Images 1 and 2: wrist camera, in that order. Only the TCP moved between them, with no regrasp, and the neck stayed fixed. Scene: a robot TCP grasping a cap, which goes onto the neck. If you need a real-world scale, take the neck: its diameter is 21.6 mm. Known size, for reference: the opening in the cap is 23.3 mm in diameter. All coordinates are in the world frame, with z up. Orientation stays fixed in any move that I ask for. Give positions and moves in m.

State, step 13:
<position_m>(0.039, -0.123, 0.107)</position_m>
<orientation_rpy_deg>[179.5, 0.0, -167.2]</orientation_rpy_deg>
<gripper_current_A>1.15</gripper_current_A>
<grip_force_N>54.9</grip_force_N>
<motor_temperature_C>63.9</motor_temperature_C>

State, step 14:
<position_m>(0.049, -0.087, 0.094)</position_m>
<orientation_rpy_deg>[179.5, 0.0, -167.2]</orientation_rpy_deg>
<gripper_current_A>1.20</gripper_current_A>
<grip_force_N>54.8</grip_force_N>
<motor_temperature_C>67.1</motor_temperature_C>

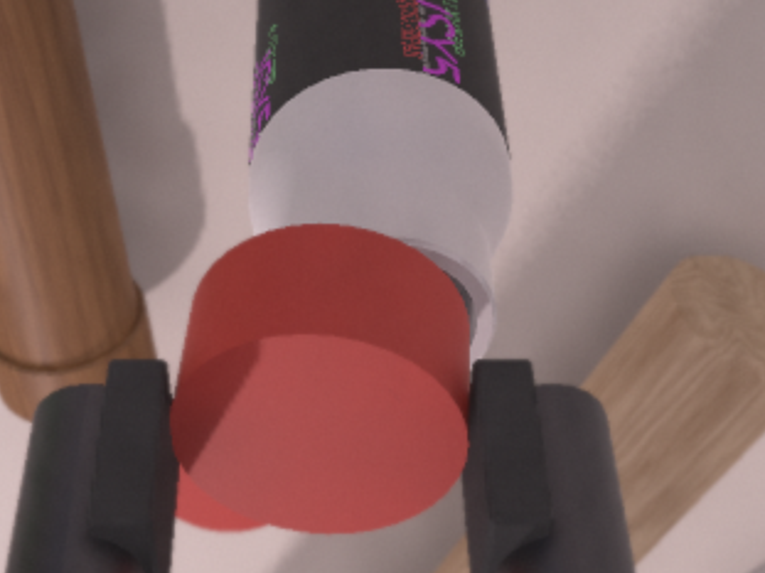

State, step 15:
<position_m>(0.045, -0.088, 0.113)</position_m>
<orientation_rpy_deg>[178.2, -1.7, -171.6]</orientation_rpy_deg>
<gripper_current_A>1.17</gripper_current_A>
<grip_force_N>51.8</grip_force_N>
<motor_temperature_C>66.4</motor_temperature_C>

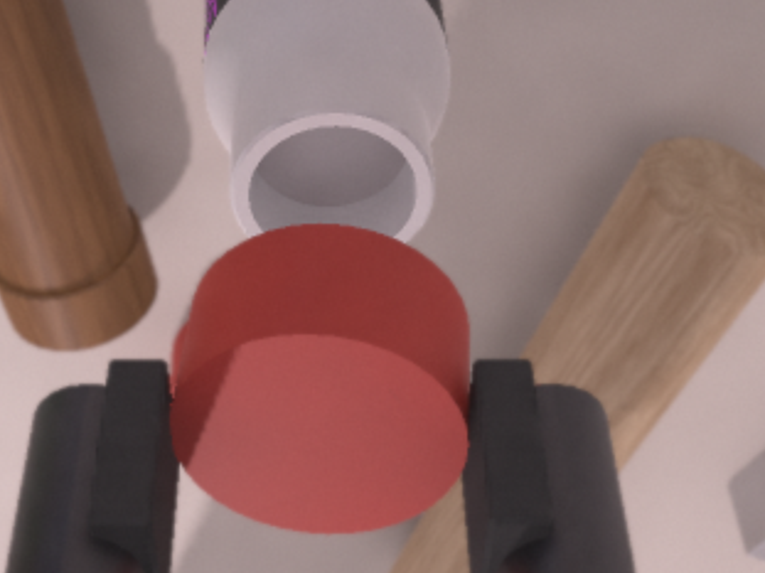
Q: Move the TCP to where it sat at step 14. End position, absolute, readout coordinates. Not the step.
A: (0.049, -0.087, 0.094)
